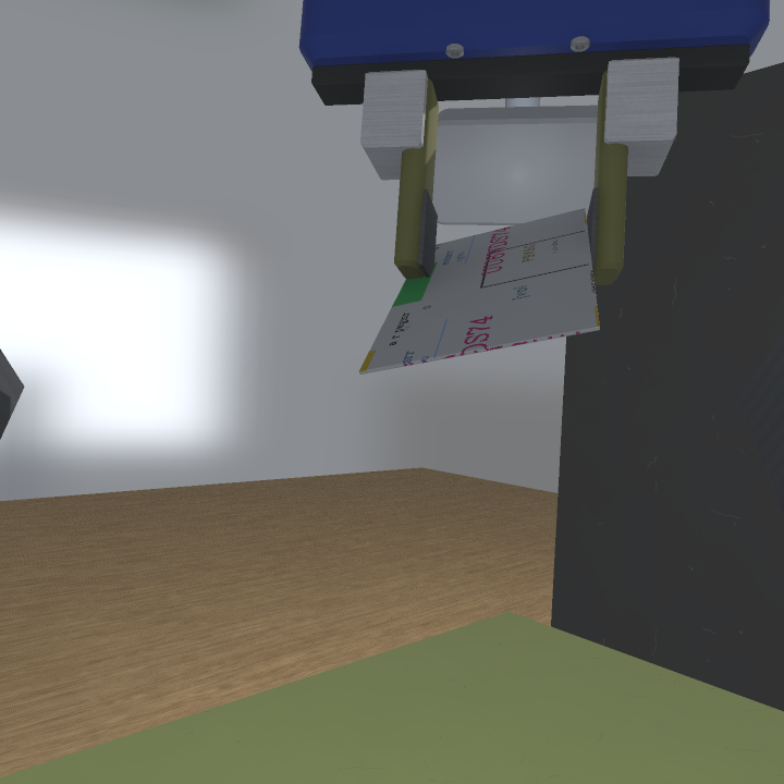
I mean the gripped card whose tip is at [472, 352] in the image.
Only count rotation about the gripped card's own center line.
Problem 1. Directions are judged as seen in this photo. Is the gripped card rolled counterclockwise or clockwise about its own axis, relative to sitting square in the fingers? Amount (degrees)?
Counterclockwise, 14°
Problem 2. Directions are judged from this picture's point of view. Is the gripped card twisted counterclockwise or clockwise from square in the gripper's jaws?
Counterclockwise
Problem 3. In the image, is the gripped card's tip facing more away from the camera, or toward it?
Toward
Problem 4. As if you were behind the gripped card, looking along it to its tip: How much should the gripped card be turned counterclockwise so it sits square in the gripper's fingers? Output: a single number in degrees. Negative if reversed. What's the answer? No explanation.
+14
